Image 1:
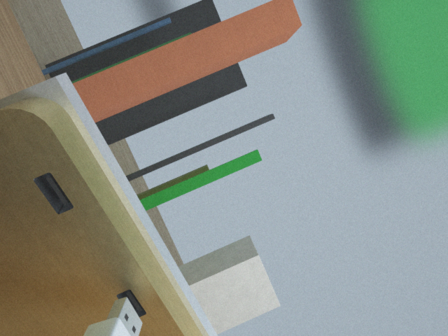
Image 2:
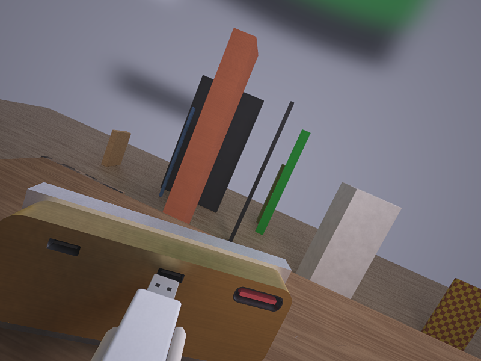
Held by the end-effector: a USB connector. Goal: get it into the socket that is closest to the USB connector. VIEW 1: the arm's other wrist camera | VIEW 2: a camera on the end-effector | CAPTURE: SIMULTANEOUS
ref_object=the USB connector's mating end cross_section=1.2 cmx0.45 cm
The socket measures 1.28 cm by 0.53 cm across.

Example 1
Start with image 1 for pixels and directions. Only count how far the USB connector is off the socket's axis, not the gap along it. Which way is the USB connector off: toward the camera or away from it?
Toward the camera, 1.5 mm.

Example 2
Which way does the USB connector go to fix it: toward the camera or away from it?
Away from the camera, 1.5 mm.

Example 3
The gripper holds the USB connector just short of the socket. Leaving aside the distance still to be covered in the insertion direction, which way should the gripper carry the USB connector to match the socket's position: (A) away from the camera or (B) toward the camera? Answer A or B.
A

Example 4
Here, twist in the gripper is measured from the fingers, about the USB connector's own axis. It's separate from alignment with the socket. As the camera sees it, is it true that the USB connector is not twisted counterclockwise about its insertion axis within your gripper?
Yes

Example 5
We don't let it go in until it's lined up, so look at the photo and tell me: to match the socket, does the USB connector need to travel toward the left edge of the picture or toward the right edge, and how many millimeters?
Toward the right edge, 0.6 mm

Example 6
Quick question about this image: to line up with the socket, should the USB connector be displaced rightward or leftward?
It should be displaced rightward.

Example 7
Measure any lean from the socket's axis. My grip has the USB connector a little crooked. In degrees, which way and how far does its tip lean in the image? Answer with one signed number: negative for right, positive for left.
-11°
